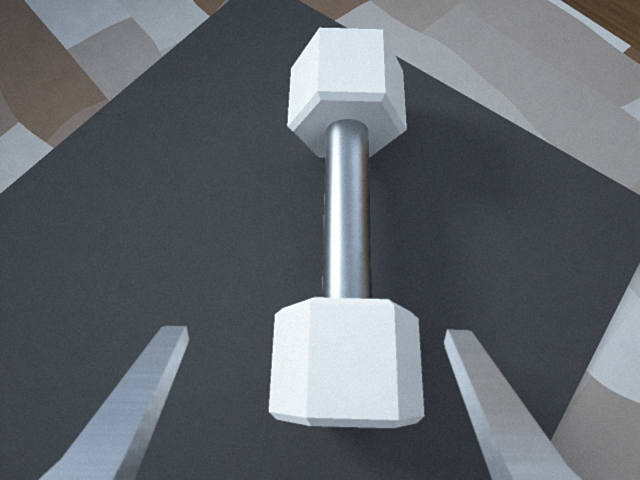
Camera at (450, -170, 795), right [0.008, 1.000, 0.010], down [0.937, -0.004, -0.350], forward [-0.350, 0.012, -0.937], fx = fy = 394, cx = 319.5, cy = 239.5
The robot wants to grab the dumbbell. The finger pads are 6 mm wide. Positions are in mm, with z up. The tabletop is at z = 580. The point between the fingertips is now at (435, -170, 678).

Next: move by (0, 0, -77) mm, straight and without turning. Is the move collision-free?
No
